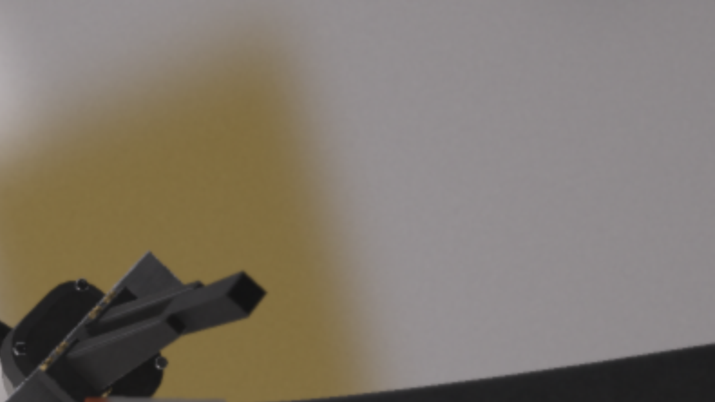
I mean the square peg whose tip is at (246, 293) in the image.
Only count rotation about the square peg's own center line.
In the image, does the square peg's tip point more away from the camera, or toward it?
Toward
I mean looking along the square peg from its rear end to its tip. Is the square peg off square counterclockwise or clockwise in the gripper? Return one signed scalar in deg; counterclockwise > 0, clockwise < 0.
-4
